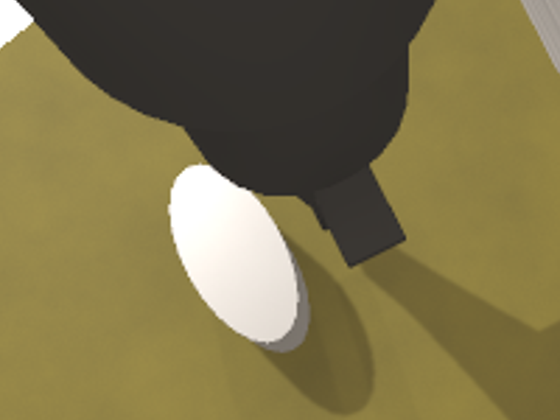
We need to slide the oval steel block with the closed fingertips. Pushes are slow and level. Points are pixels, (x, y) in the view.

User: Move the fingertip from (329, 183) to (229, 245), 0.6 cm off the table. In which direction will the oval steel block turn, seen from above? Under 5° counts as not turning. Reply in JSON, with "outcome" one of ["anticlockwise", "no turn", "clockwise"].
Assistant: {"outcome": "anticlockwise"}
